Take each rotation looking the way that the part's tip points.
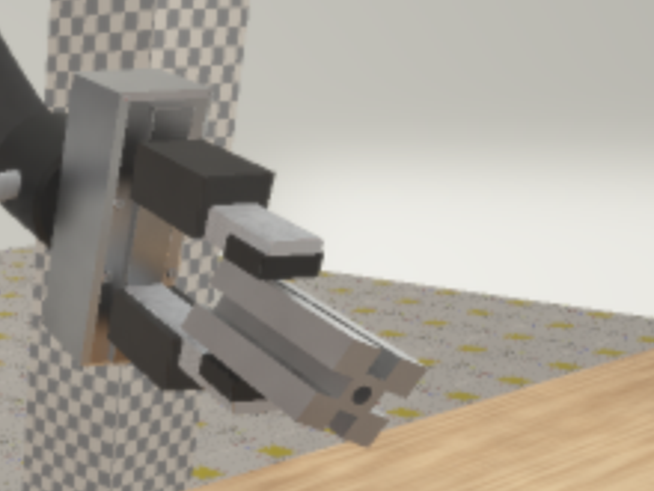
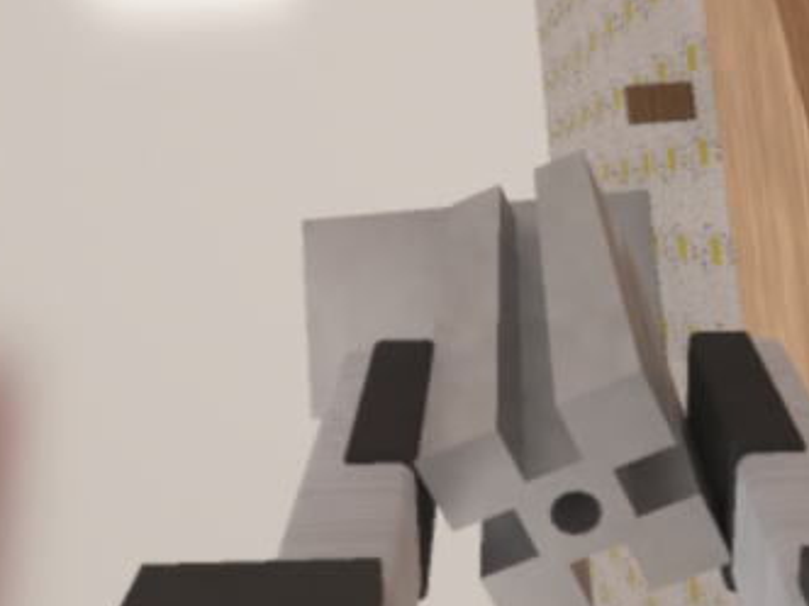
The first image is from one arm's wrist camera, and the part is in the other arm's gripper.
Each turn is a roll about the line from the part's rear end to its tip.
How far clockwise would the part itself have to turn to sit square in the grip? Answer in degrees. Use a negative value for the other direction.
23.2
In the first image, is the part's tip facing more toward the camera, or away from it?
toward
